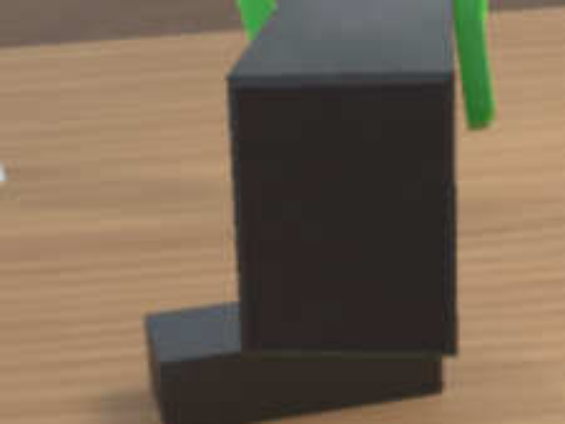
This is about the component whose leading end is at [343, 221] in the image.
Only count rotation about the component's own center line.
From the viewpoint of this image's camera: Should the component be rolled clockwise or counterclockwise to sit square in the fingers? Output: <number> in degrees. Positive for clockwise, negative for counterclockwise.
-7.2
